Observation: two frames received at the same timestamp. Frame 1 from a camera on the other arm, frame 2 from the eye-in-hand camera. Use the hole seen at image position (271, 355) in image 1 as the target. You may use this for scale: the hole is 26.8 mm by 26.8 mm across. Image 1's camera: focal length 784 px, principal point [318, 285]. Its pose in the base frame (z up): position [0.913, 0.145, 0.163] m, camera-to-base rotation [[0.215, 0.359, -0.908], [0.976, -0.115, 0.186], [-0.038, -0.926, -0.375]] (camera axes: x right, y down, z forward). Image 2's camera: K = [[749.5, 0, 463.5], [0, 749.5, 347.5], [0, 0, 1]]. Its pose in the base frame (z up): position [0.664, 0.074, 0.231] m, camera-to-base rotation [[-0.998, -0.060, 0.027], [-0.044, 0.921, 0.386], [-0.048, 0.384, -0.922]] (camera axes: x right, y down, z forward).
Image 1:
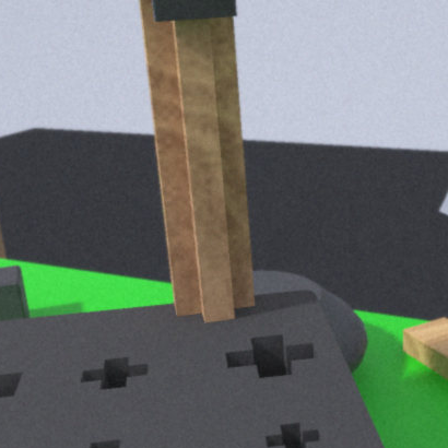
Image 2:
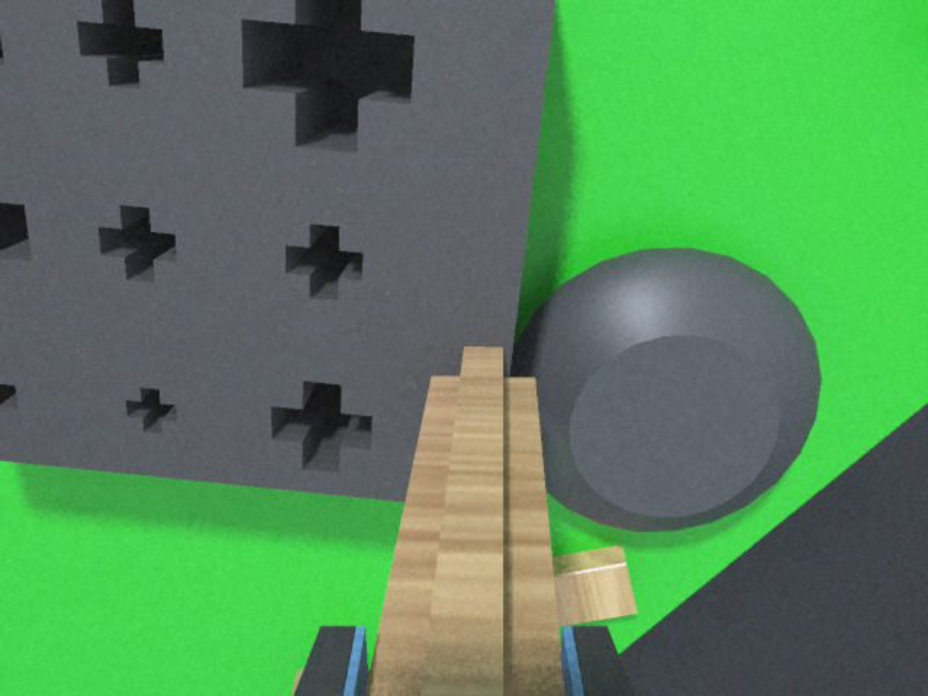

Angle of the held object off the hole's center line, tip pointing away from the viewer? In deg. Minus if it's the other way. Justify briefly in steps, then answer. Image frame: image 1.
Tip at [214, 305]
50 mm back along its center line: [200, 162]
If it were straight, that would be at [200, 162]
The difference has a component of 0.0 px away from the viewer
At about 0.7 px/mm, that's 0.0 / 0.7 = 0.0 mm
Its back end leans asin(0.0 / 50) = 0° that way
So: 0
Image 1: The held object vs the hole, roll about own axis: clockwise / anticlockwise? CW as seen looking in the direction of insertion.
anticlockwise
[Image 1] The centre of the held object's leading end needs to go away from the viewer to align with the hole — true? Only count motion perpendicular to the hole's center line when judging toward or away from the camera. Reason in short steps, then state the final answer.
Image 1: tip at [214, 305], hole at [271, 355]
Image 2: tip at [483, 394], hole at [321, 428]
Let g be the gap along the axis, d the offset away from image 1's camera, and s the offset to the right in image 1
s ≈ -16.8 mm
In image 1 it looks 18.4 mm out along the axis: 0.89 g + 0.45 d + 0.02 s = 18.4
In image 2 it looks 33.8 mm across the axis (right is positive): 0.95 d + 0.31 s = 33.8
Solving: g = 0.3 mm, d = 41.1 mm
So: no
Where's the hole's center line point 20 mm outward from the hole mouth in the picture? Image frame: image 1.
[267, 293]
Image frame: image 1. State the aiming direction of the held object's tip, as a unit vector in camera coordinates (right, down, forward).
[0.04, 0.93, 0.38]
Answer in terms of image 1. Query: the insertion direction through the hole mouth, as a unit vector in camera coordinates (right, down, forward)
[0.04, 0.93, 0.38]
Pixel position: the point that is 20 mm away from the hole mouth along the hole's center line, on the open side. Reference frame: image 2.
[302, 468]
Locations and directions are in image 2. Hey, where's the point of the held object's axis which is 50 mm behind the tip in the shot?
[476, 506]
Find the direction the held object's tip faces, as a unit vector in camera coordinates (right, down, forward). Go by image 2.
[0.05, -0.38, 0.92]
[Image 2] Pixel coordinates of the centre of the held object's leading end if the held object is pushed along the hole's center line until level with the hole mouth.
[483, 394]
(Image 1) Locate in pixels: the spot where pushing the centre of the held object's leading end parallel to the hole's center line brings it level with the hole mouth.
[214, 305]
